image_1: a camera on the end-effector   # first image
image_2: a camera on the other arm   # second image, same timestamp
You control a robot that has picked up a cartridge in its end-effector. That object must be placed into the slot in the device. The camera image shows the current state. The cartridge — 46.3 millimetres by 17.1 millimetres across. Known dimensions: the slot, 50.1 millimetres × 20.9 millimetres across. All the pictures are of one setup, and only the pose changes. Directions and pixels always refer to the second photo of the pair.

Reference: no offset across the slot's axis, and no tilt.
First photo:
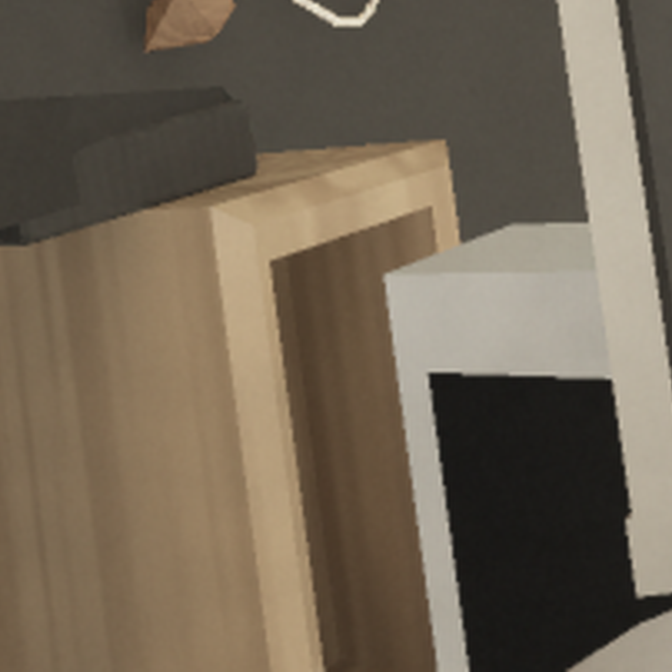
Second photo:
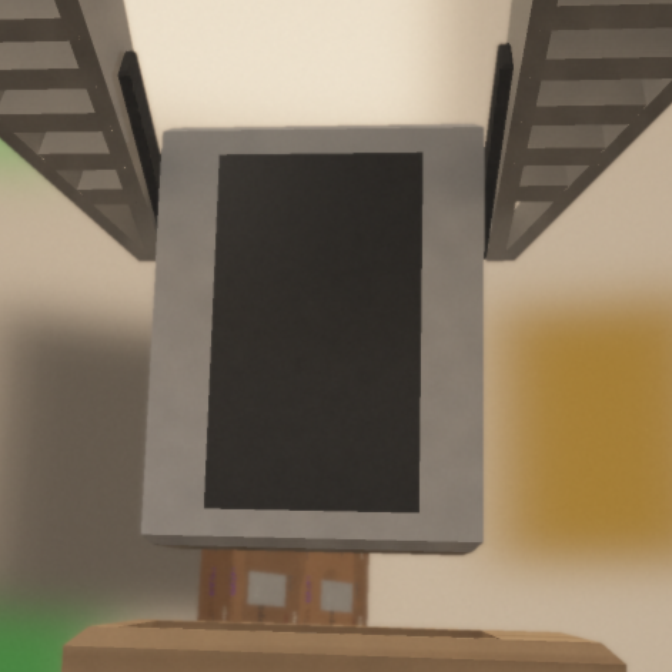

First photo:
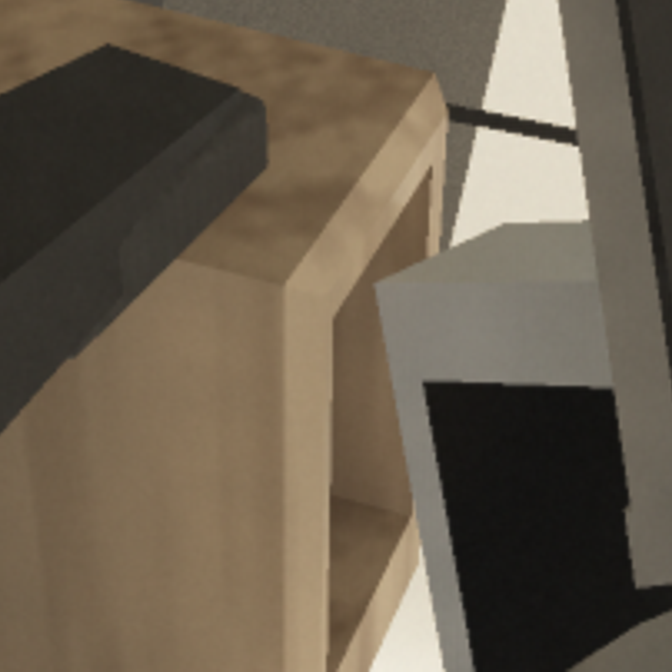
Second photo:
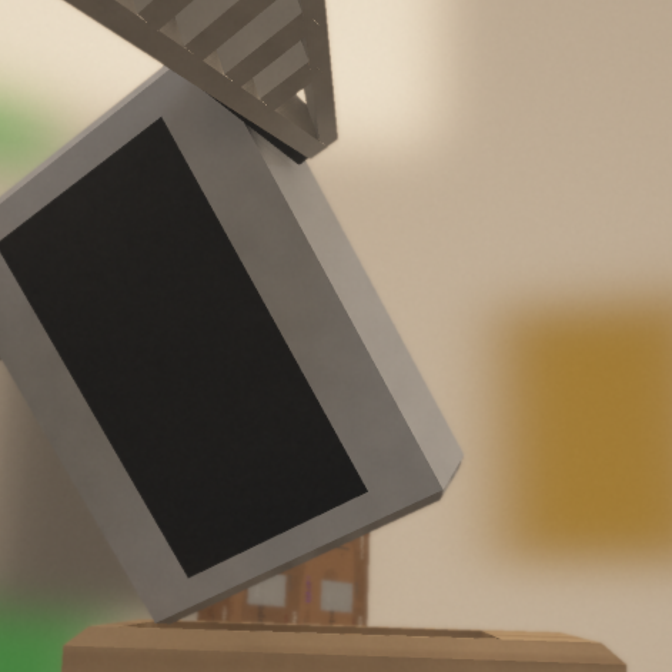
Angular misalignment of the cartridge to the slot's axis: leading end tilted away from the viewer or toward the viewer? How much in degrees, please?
13° away
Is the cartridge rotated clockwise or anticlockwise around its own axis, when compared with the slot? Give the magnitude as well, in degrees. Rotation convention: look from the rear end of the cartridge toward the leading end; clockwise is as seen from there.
20° clockwise
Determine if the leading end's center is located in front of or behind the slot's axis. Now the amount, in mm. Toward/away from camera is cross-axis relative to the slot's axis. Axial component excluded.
3.9 mm in front
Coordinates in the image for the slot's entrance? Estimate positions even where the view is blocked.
[311, 628]

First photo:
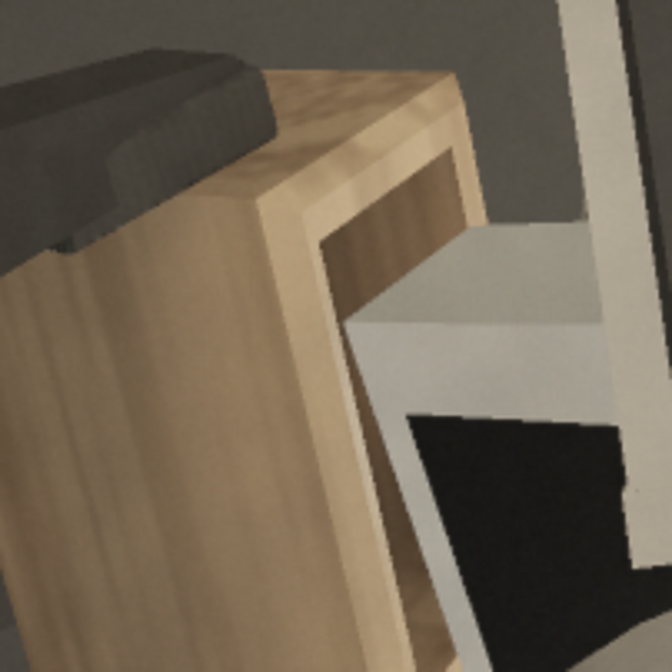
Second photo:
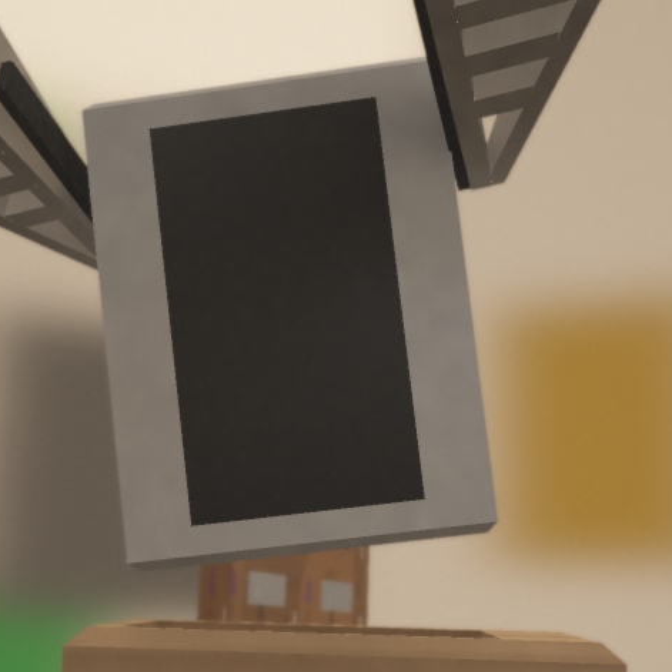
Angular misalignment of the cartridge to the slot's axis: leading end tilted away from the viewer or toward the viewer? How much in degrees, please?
4° away
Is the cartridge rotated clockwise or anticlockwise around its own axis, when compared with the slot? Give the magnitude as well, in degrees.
0°
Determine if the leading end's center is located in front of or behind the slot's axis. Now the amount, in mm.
9.2 mm in front
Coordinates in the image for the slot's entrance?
[311, 628]

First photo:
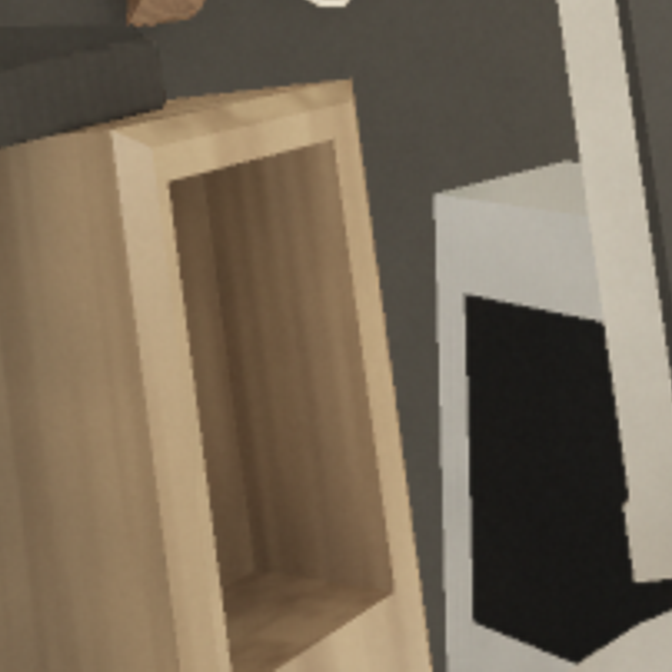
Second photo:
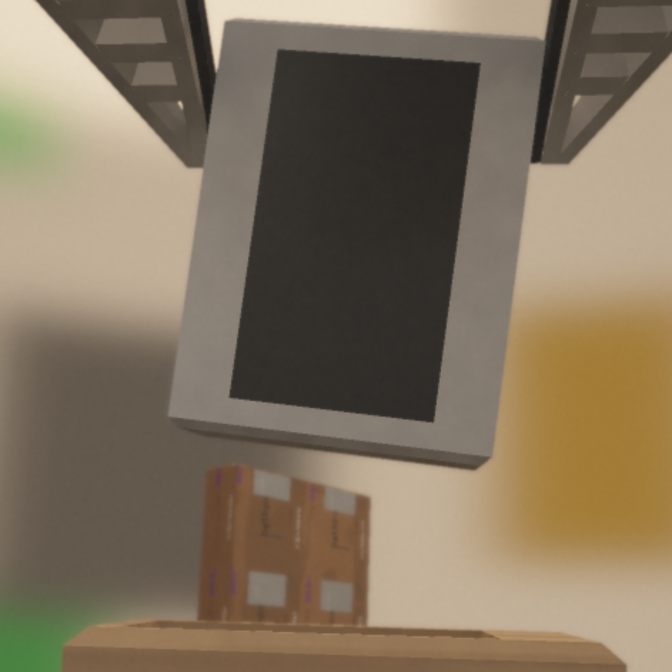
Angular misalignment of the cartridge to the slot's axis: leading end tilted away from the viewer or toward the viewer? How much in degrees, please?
5° away
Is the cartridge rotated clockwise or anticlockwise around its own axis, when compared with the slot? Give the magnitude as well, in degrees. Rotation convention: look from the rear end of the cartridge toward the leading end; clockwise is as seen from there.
2° clockwise
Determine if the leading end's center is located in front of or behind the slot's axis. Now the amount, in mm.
3.3 mm behind
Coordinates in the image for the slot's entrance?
[311, 628]

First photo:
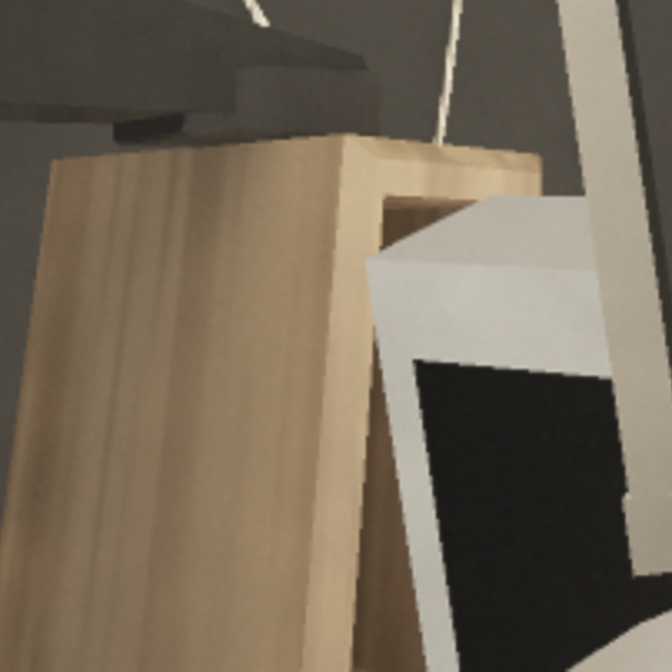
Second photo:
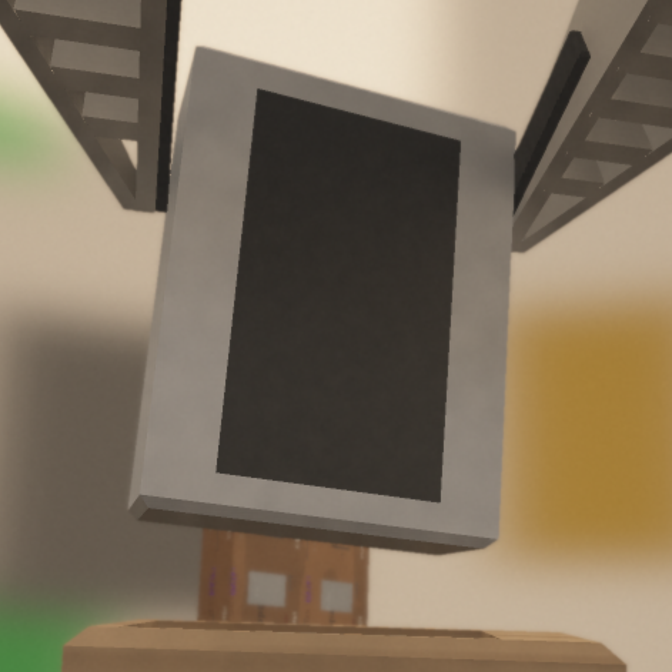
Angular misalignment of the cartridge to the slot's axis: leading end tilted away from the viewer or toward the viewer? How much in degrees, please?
3° toward
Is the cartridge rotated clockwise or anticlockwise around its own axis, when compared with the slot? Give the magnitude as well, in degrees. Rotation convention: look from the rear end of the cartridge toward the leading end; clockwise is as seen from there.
21° anticlockwise
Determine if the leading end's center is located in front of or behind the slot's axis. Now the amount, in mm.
11.0 mm in front
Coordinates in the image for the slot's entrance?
[311, 628]
